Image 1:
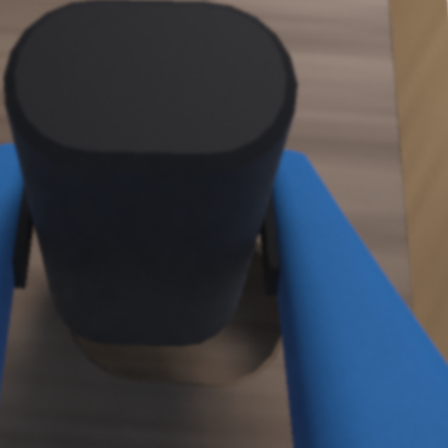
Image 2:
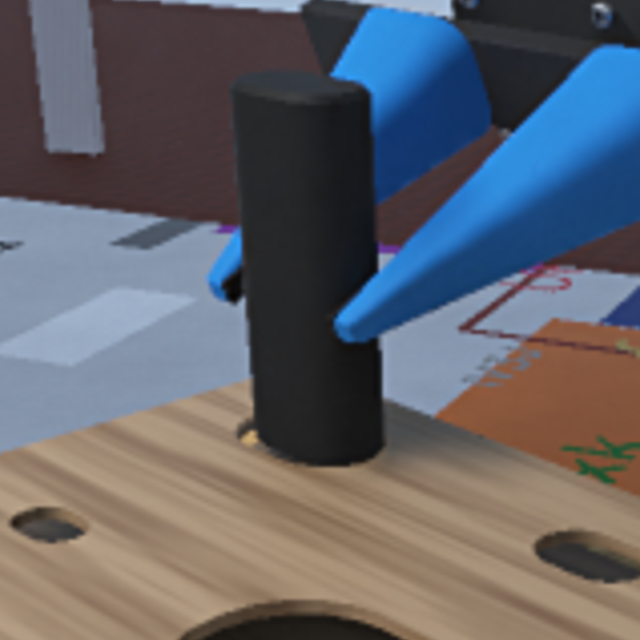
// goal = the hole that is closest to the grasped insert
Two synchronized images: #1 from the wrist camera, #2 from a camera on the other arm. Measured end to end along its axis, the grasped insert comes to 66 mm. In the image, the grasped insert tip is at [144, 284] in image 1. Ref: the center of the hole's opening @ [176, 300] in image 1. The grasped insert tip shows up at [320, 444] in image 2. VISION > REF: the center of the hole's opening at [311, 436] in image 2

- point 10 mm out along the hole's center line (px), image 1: [179, 280]
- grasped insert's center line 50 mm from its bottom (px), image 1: [148, 145]
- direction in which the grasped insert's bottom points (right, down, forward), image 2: [-0.02, 0.90, 0.44]
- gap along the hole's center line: 0 mm
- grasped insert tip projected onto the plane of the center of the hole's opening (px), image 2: [320, 445]
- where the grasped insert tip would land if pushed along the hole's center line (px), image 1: [144, 284]

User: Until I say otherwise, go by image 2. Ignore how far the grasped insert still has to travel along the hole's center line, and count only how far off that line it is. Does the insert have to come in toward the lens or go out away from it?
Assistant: out

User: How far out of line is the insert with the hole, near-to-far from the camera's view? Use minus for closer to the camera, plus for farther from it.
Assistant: -5 mm

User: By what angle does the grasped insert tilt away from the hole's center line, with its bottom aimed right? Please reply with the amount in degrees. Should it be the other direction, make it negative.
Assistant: 0

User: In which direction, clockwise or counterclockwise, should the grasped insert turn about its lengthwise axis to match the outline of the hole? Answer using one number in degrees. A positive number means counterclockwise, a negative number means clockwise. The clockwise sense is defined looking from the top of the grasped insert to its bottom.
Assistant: -3

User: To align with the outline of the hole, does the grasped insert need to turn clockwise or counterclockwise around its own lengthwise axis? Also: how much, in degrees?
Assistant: clockwise, 3 deg
